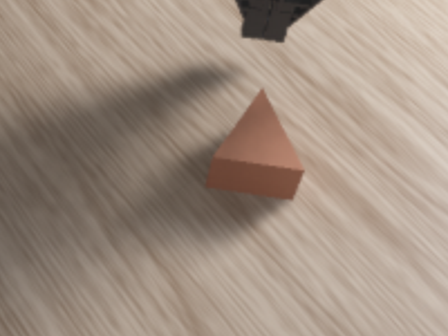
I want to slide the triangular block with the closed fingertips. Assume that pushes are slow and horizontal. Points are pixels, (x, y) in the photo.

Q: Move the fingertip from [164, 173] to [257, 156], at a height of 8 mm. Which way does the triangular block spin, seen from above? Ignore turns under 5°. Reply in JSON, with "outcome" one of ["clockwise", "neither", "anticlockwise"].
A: {"outcome": "anticlockwise"}
